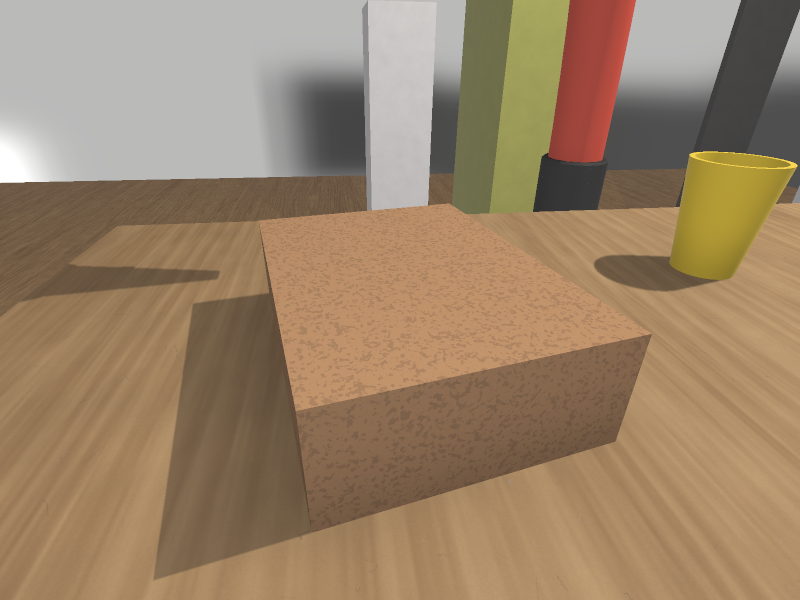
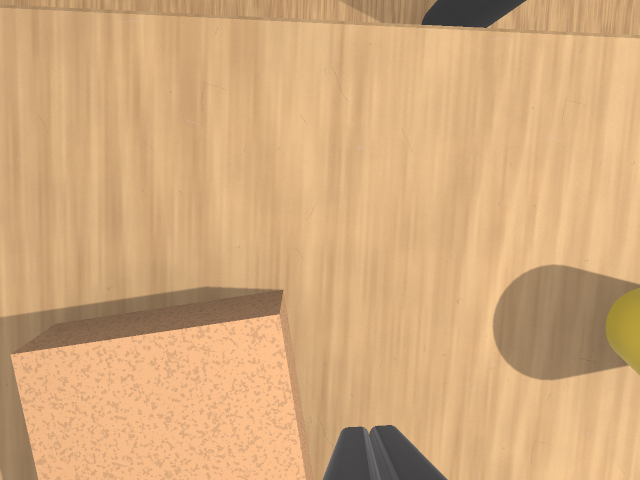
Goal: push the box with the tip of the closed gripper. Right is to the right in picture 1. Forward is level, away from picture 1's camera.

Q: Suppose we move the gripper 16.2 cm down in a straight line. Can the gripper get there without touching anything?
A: Yes
